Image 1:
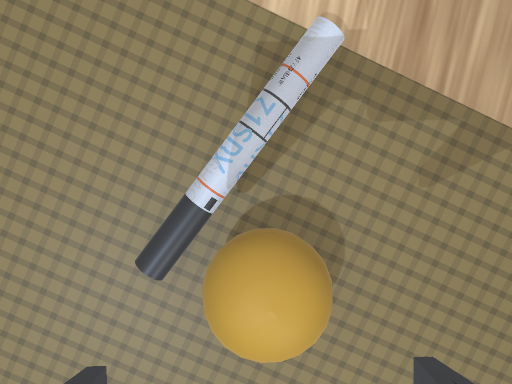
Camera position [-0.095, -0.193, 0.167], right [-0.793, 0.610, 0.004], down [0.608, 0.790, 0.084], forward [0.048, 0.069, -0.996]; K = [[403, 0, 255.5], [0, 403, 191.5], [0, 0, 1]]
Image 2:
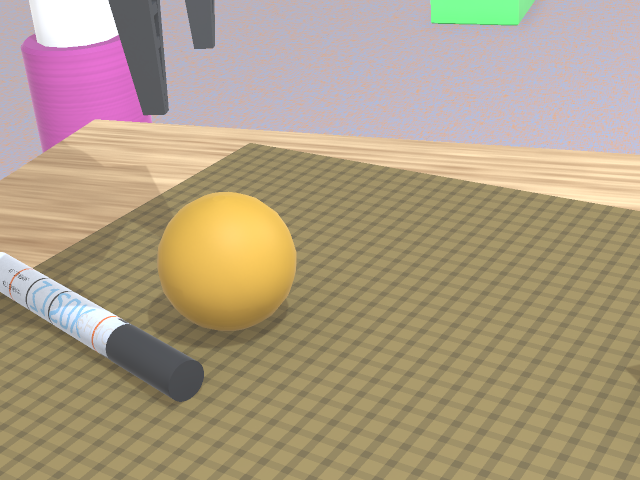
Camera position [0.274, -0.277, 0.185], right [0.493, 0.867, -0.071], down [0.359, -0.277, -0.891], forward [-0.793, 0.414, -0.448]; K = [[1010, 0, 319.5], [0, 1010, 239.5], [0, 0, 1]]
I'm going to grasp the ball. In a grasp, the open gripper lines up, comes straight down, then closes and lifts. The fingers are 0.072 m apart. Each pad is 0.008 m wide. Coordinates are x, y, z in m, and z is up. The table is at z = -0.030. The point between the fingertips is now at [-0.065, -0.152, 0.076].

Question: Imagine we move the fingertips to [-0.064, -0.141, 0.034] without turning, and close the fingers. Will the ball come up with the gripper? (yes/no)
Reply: no

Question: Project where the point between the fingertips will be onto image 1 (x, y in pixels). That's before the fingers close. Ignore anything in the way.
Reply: [274, 334]
